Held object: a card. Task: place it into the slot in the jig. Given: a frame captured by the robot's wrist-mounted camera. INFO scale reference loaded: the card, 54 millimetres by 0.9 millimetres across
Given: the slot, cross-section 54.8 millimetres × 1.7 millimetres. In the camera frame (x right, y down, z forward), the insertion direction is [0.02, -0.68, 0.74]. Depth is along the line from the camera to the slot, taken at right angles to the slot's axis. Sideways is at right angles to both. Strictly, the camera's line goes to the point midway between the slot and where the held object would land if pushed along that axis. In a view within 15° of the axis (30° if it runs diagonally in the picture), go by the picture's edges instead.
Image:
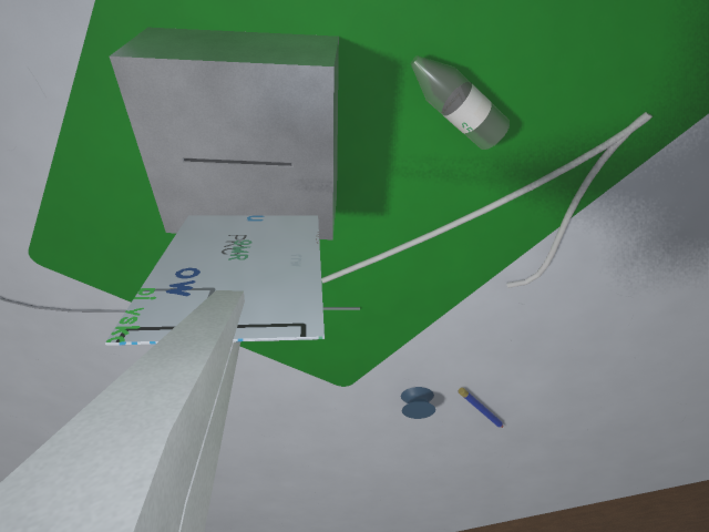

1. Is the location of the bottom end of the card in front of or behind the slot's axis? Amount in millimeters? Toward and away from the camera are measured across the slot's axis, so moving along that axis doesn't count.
in front, 9.1 mm
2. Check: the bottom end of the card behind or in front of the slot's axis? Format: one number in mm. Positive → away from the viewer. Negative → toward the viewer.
-9.1
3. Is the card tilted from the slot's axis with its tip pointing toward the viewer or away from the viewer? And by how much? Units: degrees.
away, 16°
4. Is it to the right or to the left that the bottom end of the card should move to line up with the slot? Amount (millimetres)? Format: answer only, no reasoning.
left, 15.2 mm
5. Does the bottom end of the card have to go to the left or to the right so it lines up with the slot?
left
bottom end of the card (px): [254, 216]
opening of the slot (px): [237, 162]
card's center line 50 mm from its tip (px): [237, 272]
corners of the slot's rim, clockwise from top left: [184, 158], [290, 163], [290, 166], [185, 161]
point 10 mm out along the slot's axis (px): [233, 172]
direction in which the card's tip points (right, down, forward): [-0.09, -0.47, 0.88]
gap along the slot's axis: 47.5 mm
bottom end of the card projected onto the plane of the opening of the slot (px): [272, 160]
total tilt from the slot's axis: 16°
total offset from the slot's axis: 17.8 mm
